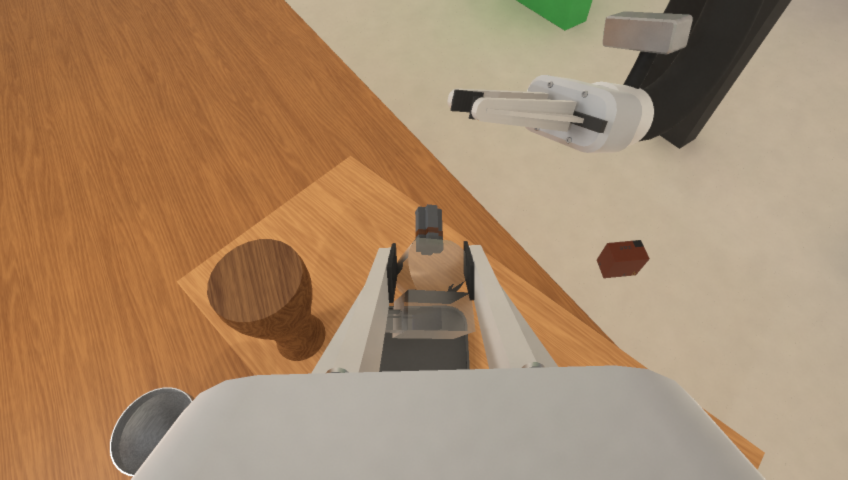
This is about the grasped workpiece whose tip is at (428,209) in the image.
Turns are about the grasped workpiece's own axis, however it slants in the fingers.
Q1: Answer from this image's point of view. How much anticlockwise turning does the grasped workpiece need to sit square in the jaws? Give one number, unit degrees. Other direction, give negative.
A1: +19
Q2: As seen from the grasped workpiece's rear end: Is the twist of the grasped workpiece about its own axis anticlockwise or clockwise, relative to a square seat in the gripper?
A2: clockwise
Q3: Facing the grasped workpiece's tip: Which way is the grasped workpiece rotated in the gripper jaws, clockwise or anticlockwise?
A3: anticlockwise
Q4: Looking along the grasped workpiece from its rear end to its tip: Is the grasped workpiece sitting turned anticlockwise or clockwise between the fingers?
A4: clockwise
